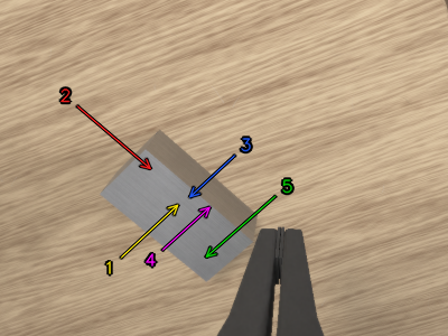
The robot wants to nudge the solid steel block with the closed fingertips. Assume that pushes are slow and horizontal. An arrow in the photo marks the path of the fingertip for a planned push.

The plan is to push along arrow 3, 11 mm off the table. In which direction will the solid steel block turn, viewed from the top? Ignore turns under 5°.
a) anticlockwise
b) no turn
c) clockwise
b
